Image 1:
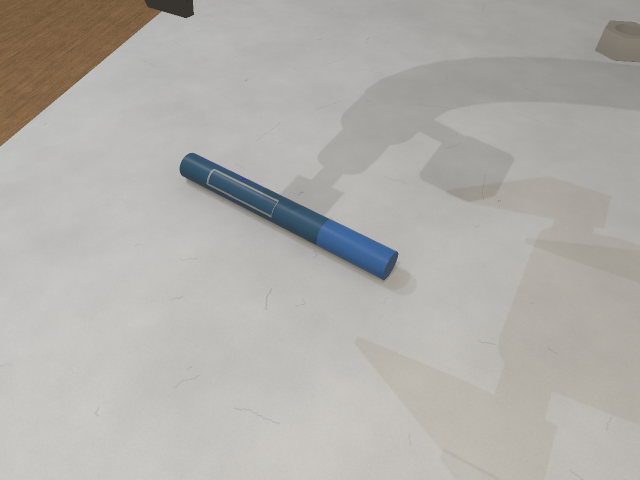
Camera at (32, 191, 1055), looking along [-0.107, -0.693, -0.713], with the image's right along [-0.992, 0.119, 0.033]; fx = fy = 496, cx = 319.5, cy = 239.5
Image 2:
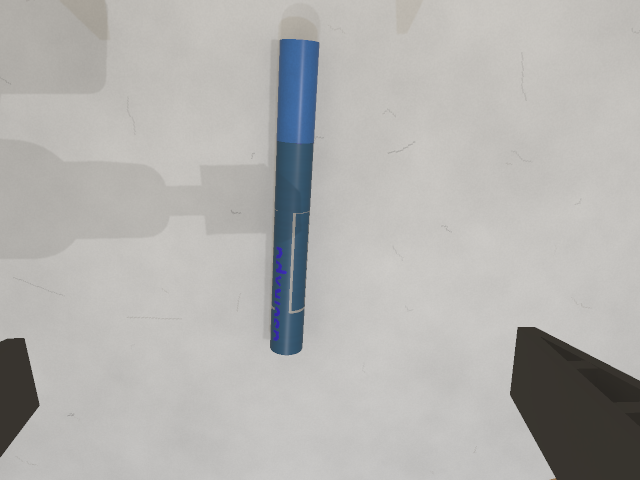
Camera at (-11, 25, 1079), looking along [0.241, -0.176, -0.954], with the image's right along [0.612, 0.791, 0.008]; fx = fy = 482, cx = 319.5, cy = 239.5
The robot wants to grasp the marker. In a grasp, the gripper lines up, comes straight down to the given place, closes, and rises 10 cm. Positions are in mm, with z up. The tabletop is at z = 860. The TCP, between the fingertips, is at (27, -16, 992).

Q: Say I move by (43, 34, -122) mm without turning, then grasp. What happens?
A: A finger hits the marker on the way in.

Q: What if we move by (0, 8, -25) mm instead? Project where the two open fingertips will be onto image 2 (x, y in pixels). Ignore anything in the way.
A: (110, 298) and (501, 290)

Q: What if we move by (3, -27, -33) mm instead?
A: (42, 365) and (392, 358)
